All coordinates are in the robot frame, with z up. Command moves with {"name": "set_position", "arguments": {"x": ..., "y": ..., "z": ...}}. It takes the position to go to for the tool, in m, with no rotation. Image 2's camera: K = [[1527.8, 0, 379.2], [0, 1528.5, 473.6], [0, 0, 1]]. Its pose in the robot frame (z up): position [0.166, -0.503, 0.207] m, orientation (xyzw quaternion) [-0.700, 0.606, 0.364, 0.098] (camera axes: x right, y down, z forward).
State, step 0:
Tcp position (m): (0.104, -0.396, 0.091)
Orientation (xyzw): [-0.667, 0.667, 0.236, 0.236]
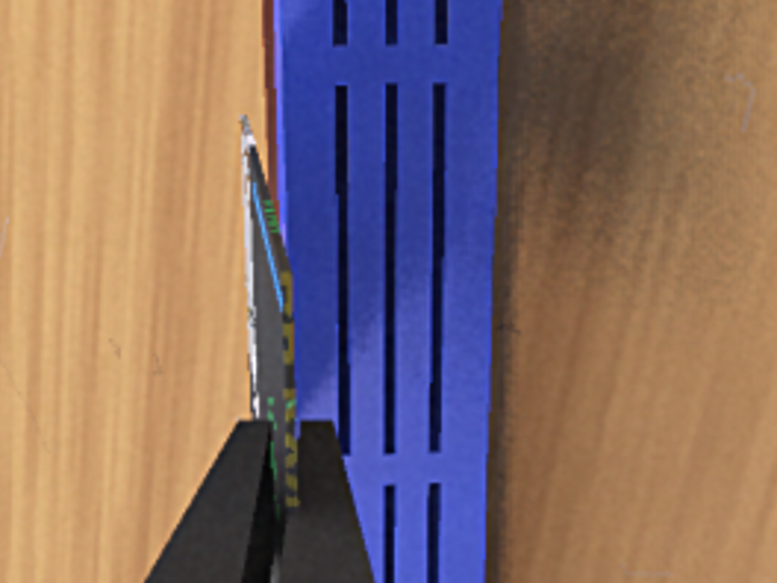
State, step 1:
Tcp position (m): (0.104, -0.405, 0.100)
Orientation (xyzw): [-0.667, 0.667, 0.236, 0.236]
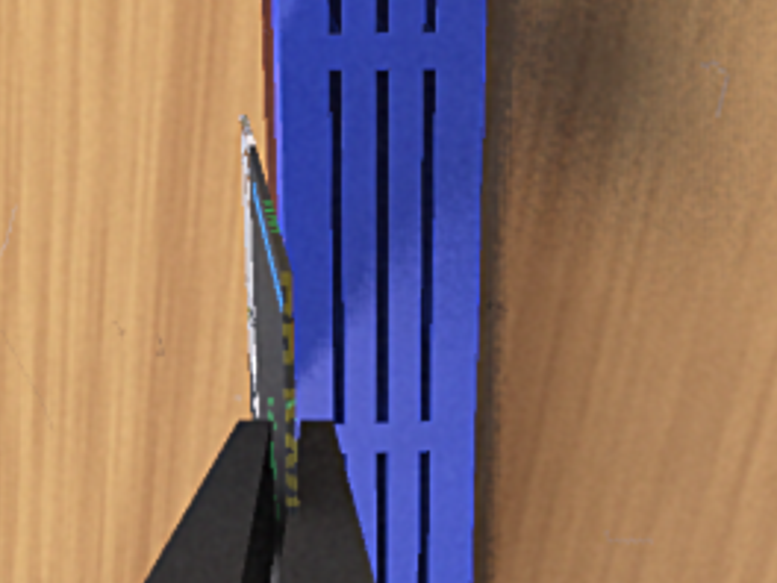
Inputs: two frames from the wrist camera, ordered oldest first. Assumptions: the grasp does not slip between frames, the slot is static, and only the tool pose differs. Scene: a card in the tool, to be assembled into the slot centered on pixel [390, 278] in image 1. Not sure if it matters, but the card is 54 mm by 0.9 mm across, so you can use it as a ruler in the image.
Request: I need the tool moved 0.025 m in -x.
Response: {"name": "set_position", "arguments": {"x": 0.079, "y": -0.405, "z": 0.100}}

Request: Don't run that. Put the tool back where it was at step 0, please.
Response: {"name": "set_position", "arguments": {"x": 0.104, "y": -0.396, "z": 0.091}}

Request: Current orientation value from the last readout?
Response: [-0.667, 0.667, 0.236, 0.236]
